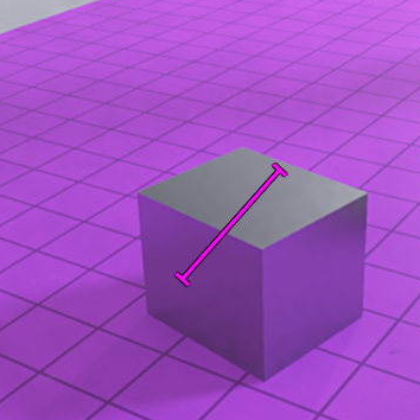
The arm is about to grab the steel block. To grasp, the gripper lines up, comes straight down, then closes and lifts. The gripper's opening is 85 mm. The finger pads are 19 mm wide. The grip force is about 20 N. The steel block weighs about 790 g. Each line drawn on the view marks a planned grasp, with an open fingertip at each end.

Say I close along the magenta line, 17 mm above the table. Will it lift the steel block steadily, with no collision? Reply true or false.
false
